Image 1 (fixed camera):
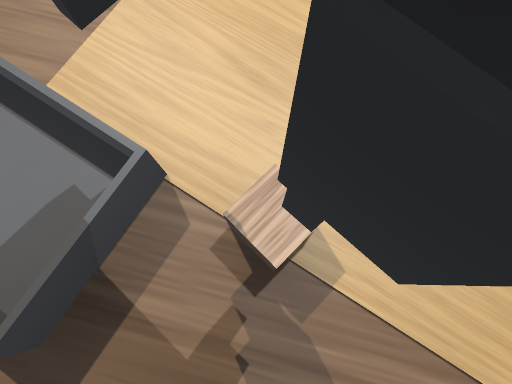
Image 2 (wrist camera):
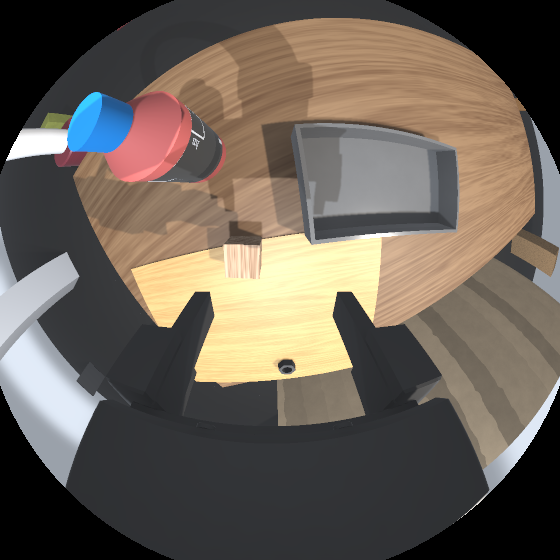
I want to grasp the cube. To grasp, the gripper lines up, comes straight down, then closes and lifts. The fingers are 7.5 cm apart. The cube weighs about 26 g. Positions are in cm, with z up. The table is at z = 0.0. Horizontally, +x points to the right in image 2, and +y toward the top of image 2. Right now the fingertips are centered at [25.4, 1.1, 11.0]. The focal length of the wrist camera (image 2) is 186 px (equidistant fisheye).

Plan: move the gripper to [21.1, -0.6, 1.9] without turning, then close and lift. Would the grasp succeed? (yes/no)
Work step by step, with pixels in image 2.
Open fingertips: [202, 270] and [268, 270]
Their height above the table: 1.9 cm
Way in: clear.
The fingers overlap it by 1.6 cm from their tips.
Width at the pads: 3.5 cm
Once gripped, the pads press on it head-on.
Weight: about 26 g
Center of mass: [244, 256], 1.4 cm horizontally from the middle of where it's gripped
The pads can hold that.
Answer: yes

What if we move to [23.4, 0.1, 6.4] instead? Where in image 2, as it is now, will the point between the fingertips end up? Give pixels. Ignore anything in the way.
[250, 283]

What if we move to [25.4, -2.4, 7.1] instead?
[273, 312]

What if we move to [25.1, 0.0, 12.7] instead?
[268, 336]

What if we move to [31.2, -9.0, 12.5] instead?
[337, 398]
